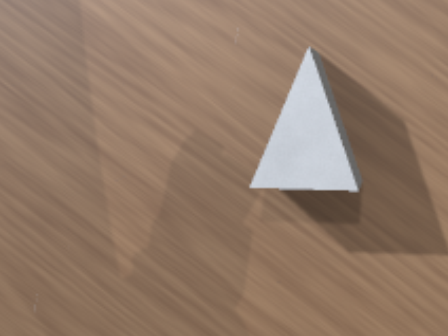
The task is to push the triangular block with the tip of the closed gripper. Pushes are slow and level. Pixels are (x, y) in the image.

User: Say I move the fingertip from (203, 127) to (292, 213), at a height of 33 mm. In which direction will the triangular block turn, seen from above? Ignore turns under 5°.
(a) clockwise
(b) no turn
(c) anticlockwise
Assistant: c
